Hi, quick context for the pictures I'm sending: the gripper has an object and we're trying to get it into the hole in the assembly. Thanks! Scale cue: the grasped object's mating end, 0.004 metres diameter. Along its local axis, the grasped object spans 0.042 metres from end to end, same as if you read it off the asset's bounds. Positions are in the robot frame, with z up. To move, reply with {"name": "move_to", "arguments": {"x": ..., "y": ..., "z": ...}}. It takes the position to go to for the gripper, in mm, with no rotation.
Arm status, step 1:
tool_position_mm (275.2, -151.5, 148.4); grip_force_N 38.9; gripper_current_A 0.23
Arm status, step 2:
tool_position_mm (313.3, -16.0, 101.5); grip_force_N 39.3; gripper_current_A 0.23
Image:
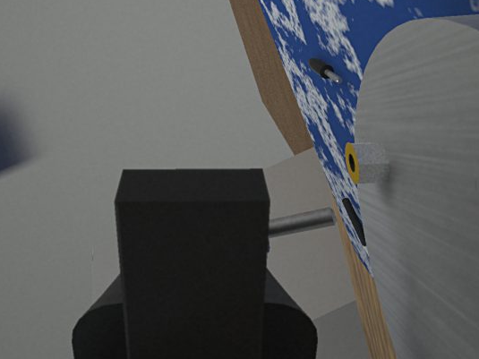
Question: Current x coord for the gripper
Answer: 313.3
